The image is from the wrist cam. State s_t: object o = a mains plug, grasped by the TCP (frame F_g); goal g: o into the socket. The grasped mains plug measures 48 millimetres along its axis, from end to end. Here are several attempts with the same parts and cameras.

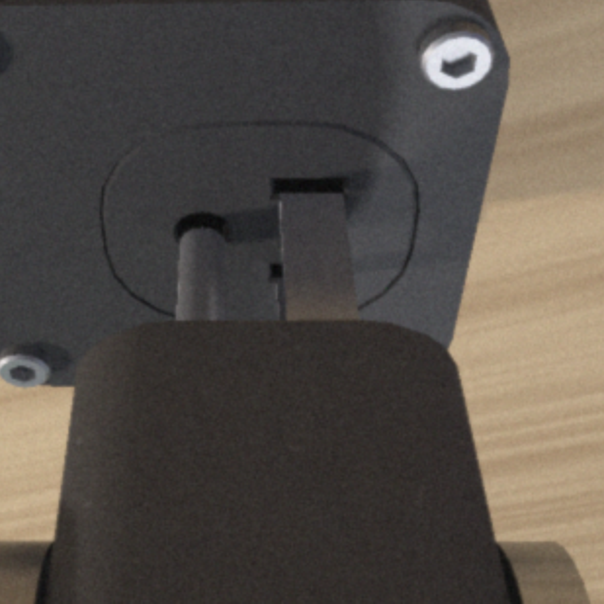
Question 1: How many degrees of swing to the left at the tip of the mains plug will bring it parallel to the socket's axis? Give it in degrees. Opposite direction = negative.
0

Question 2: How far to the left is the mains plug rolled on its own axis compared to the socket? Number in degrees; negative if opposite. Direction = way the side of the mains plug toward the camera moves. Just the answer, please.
0

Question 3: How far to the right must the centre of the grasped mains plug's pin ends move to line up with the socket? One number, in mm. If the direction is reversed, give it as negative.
0.0

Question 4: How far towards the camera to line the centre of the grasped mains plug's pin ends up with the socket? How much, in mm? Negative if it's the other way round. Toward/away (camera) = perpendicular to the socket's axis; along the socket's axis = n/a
0.0
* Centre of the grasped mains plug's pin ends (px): [258, 240]

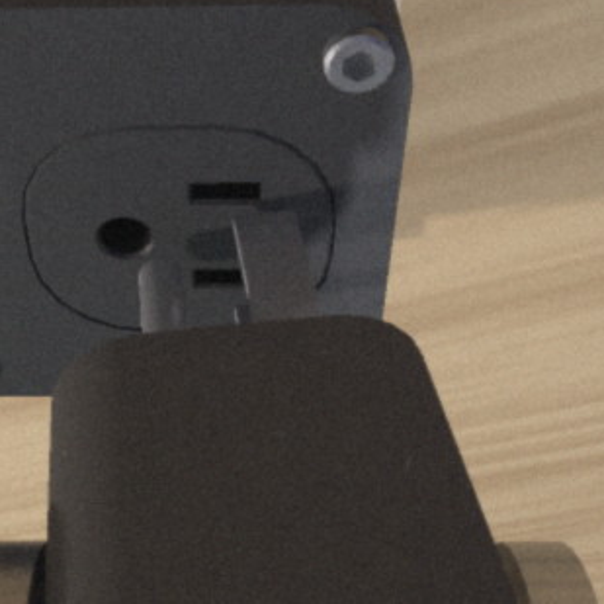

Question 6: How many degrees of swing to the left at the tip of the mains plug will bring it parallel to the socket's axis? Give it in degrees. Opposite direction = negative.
-7

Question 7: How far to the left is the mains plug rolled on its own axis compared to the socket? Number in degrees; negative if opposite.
0

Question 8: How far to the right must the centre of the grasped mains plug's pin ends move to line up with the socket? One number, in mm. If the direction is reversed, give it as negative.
-4.0

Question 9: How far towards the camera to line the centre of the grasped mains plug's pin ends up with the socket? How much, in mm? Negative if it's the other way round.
2.2
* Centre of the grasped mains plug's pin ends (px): [215, 266]

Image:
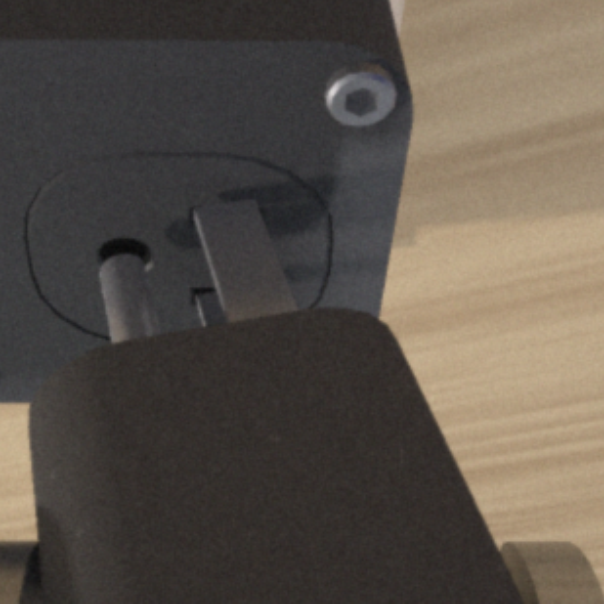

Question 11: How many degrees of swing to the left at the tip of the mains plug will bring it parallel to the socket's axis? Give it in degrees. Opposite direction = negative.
-13

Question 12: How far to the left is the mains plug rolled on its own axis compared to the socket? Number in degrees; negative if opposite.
0

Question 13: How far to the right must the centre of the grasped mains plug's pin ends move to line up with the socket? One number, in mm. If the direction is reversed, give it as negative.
0.2

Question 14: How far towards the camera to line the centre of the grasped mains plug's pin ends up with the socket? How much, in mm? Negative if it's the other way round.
-2.4
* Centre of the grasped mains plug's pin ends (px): [176, 258]

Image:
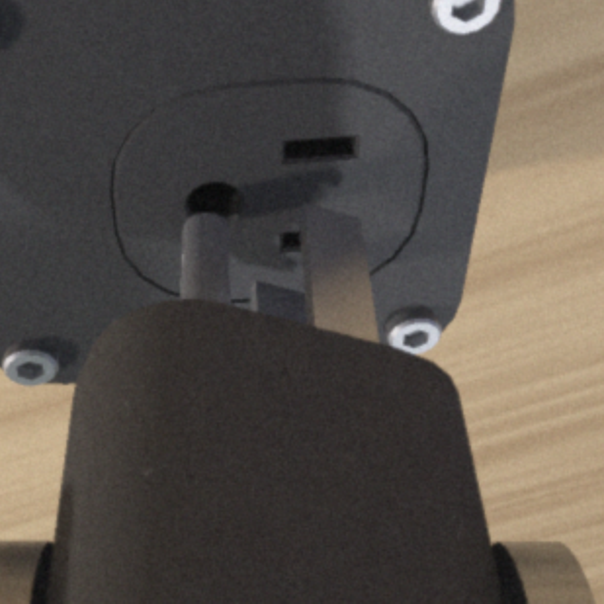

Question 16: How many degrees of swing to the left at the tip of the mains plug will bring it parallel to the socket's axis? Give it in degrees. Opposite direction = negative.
6

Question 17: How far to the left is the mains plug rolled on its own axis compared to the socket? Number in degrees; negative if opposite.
-22

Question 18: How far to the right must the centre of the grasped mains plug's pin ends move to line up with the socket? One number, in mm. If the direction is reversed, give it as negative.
2.0

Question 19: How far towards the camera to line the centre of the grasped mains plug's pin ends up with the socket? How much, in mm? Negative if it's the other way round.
2.8
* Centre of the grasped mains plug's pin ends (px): [258, 240]

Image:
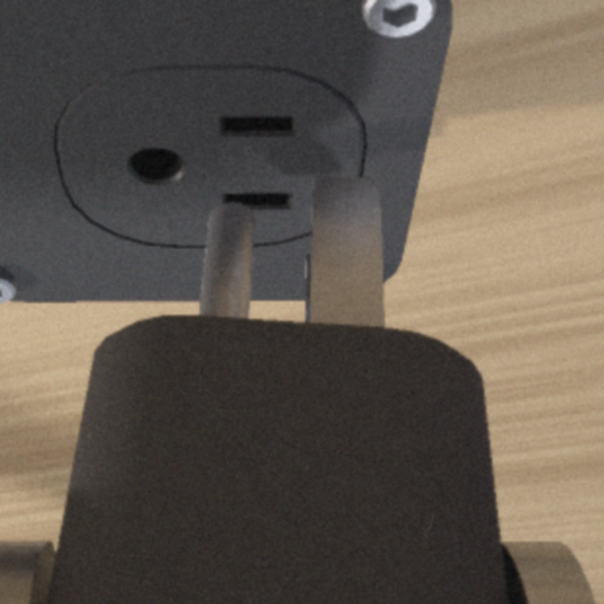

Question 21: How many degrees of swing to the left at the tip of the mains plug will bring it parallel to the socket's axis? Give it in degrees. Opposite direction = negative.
5

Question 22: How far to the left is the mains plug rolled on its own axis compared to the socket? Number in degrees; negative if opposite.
0

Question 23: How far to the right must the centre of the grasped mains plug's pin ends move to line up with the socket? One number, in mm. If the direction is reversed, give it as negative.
-8.3

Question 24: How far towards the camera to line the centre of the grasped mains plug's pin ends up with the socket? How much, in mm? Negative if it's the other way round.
-0.8
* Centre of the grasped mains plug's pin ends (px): [290, 217]

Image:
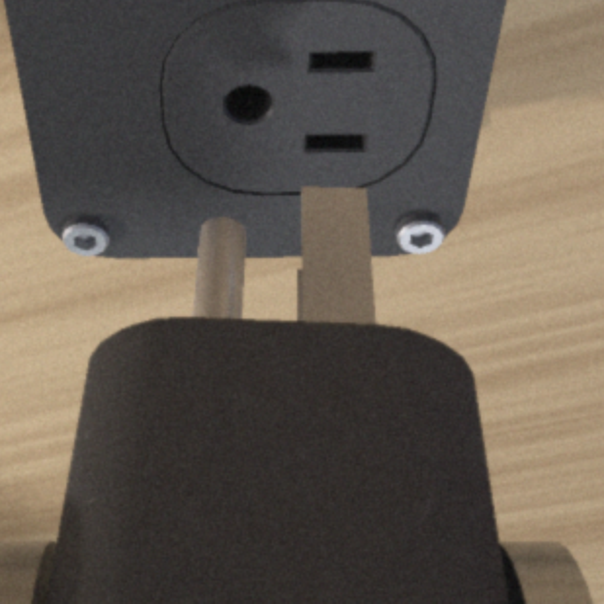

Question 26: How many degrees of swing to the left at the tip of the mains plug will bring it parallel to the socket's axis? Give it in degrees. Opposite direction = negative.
3

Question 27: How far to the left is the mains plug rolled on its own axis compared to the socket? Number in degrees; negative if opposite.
0

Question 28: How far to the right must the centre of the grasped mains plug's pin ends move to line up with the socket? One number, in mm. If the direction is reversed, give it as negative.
3.0

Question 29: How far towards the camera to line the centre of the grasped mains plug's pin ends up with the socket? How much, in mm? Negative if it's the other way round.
-1.7
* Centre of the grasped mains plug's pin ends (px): [280, 230]

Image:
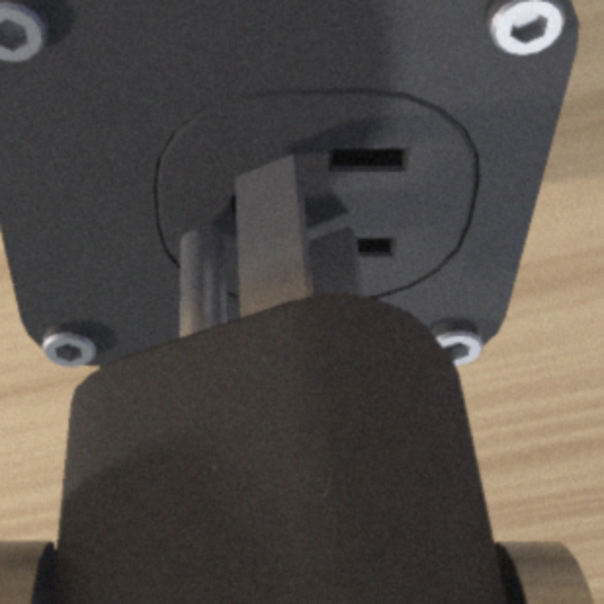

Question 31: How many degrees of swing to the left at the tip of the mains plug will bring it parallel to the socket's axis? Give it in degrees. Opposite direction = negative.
-1

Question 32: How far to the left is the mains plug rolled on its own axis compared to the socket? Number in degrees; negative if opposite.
29

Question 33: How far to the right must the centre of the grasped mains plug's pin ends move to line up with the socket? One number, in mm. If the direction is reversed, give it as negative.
6.5
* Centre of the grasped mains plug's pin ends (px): [252, 220]

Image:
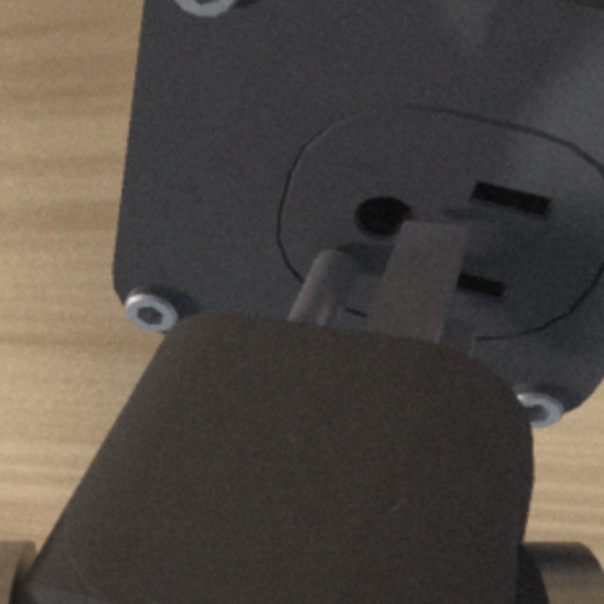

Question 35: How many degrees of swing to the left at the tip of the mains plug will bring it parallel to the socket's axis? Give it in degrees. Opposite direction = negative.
11

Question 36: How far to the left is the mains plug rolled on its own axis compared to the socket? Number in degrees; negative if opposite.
21

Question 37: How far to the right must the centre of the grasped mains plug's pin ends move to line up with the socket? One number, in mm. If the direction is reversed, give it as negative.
4.7

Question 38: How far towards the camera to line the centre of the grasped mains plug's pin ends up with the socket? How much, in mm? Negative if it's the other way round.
3.6
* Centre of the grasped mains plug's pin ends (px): [392, 269]
